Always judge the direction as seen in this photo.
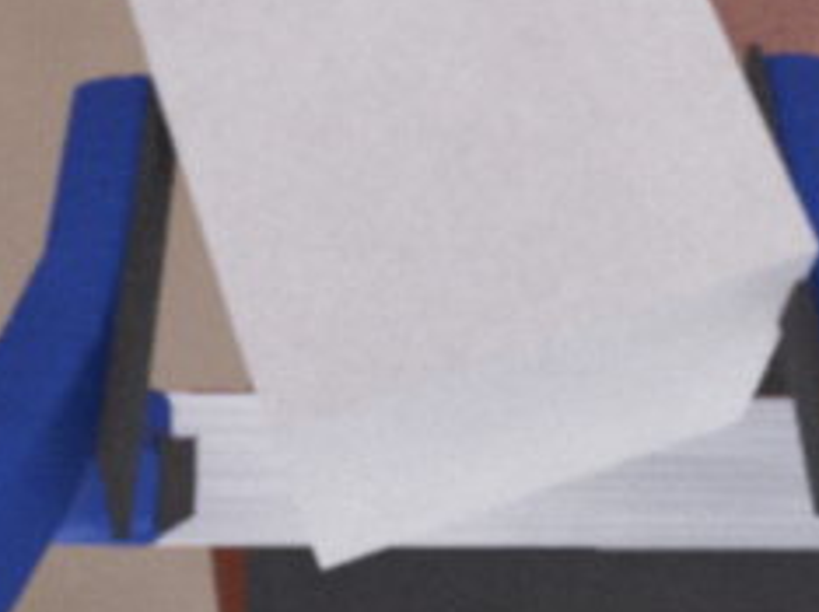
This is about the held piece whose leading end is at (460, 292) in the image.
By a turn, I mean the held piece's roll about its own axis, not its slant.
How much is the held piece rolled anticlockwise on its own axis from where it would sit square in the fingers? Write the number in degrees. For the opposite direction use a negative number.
18
